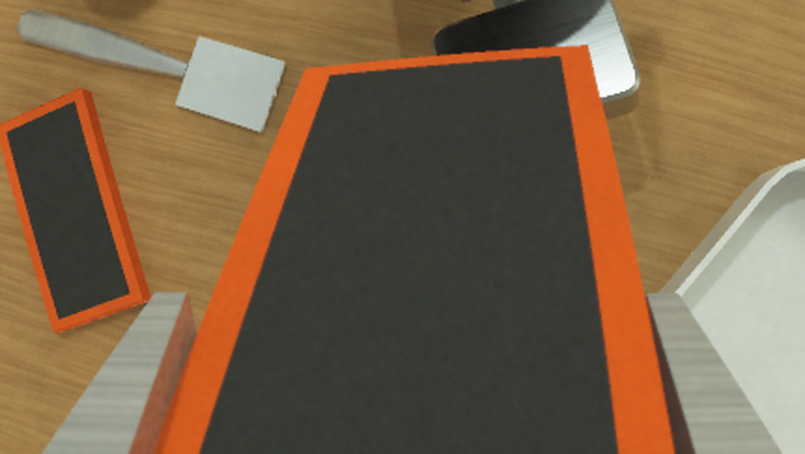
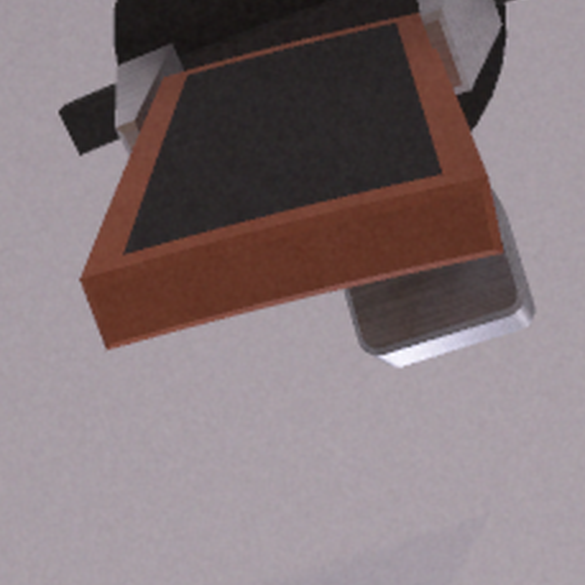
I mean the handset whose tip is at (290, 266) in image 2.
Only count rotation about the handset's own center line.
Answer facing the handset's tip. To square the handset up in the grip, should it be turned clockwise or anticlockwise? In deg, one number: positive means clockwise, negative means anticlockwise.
-7

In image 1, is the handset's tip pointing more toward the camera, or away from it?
away

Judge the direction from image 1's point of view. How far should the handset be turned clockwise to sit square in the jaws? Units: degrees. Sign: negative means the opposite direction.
7

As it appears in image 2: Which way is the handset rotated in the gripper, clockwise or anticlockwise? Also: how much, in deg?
7 deg clockwise
